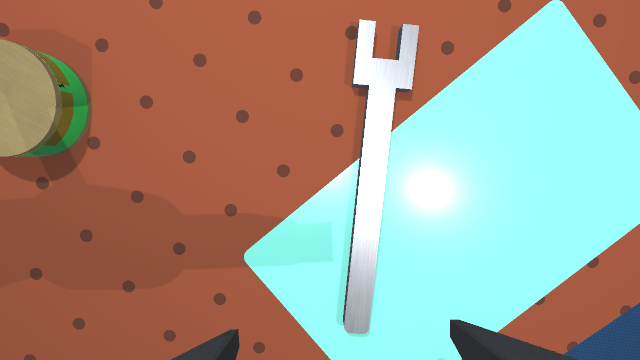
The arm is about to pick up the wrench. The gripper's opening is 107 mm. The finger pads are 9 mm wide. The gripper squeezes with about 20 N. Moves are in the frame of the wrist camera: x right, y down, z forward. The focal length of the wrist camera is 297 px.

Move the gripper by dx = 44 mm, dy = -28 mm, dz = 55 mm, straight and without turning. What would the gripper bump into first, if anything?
Nothing
